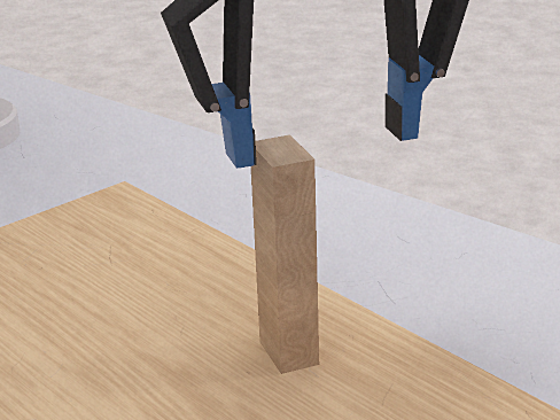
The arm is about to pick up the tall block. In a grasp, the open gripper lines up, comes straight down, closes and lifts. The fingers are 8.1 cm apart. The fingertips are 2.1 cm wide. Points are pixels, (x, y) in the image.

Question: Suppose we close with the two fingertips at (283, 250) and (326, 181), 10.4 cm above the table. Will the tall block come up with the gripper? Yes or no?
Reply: No
